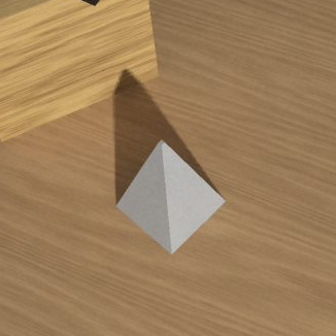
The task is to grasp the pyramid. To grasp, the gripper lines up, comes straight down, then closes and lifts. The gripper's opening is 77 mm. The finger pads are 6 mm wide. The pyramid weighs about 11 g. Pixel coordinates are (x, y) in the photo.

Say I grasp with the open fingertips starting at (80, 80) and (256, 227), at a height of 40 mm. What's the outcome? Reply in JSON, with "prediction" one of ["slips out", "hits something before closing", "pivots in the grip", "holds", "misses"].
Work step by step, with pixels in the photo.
Way in: clear.
The fingers overlap it by 3 mm from their tips.
Width at the pads: 2 mm
Once gripped, the pads press on it about 20° from head-on.
Weight: about 11 g
Center of mass: (168, 189), 0 mm horizontally from the middle of where it's gripped
The pads can hold that.
Answer: {"prediction": "holds"}
